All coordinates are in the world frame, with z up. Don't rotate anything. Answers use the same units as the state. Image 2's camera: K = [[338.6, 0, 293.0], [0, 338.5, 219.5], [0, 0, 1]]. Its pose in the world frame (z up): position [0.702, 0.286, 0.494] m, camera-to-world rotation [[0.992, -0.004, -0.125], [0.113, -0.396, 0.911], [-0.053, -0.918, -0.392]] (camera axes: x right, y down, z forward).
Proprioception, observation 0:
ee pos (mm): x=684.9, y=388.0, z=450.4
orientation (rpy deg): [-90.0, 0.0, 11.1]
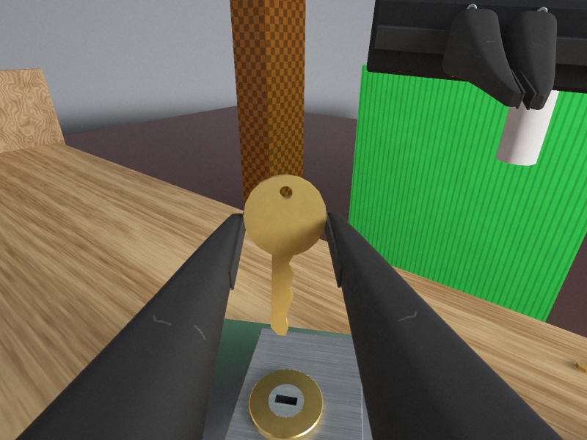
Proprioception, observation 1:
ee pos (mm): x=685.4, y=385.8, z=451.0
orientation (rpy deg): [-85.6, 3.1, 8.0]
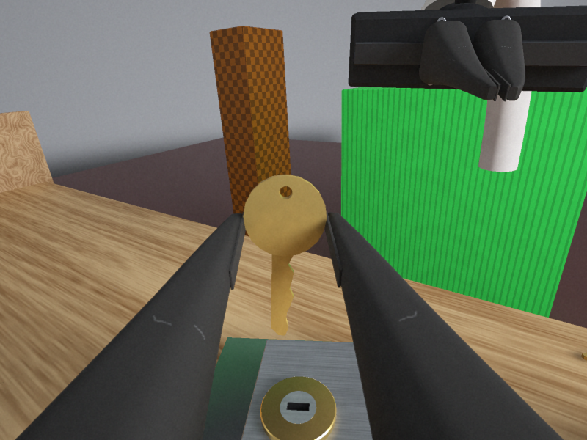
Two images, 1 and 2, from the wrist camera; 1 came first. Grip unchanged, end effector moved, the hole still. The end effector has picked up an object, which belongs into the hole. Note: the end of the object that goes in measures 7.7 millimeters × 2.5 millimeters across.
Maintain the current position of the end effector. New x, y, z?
x=685.4, y=385.8, z=451.0
